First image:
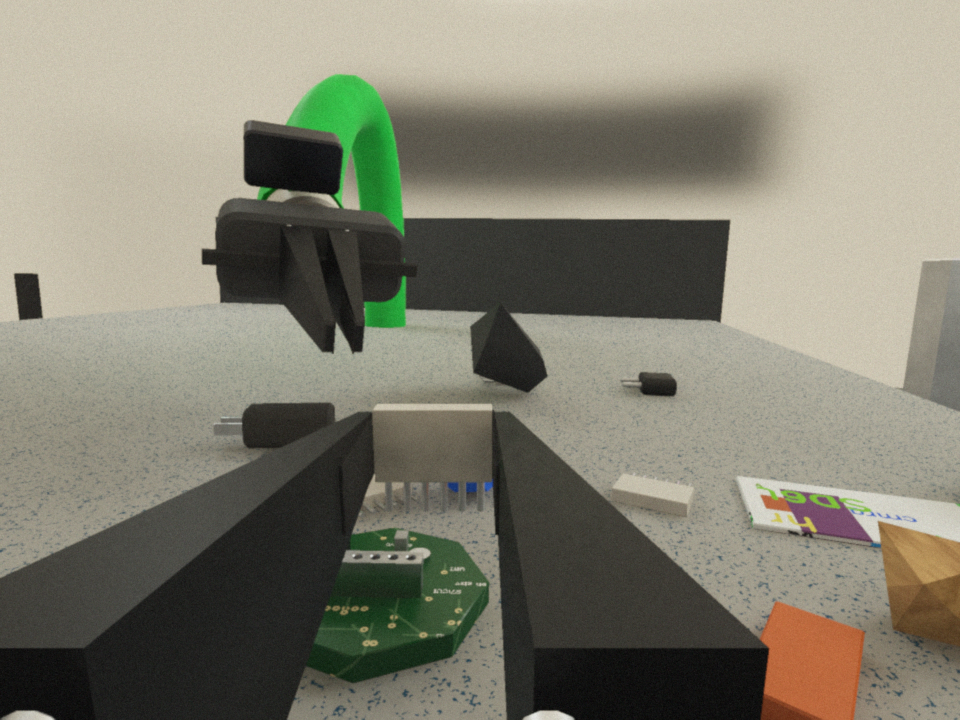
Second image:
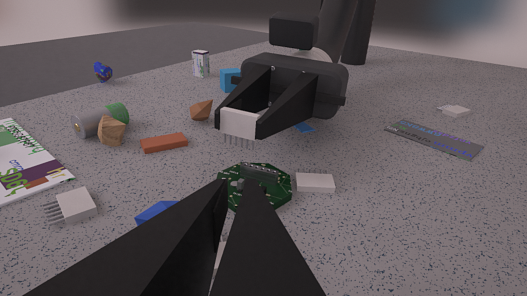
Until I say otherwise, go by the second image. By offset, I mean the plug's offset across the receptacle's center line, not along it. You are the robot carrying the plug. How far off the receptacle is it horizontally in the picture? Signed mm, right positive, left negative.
-17.2 mm
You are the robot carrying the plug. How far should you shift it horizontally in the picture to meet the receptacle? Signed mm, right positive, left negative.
+17.2 mm
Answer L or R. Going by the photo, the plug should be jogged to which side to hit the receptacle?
R
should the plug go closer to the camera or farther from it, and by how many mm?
closer to the camera, 9.1 mm
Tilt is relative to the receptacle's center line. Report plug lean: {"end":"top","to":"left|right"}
{"end":"top","to":"right"}
